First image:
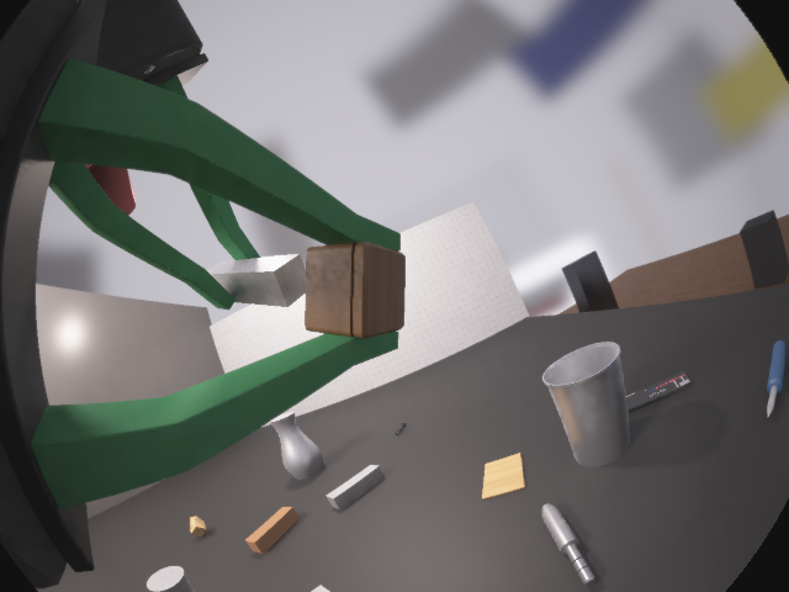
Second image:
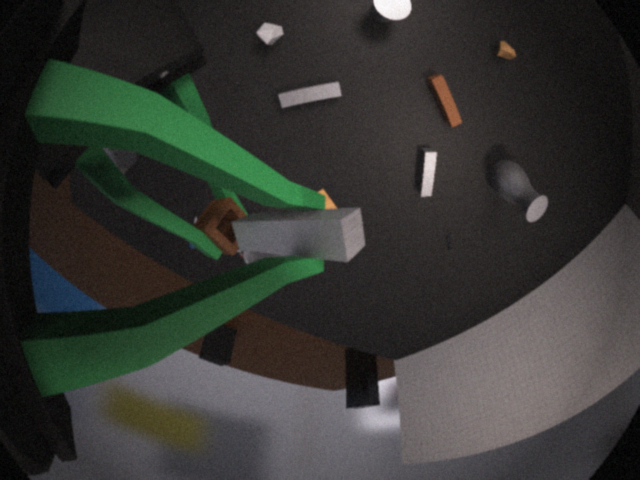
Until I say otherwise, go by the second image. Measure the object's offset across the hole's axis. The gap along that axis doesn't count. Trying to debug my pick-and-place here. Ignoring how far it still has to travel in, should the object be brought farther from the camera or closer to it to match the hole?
Farther
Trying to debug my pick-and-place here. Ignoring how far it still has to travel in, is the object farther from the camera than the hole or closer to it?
Closer
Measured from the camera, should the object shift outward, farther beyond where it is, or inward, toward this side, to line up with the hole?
Outward
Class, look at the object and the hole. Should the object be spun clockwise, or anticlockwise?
anticlockwise
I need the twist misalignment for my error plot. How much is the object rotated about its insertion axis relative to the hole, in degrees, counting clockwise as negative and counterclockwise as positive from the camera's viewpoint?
-30°
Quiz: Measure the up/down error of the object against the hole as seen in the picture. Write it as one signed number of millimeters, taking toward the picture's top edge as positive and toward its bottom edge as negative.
-2.8 mm
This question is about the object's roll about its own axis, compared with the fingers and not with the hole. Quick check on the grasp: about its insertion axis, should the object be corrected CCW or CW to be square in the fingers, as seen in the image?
CW
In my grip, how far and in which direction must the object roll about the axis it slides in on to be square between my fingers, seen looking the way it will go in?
21° clockwise
